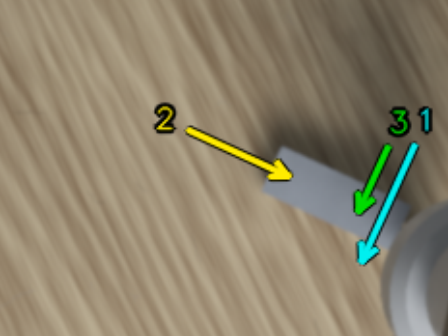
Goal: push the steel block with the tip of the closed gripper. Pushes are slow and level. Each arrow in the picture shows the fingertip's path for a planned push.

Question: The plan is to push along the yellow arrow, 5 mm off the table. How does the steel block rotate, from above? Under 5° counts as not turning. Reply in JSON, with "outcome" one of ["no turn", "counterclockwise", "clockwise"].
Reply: {"outcome": "no turn"}
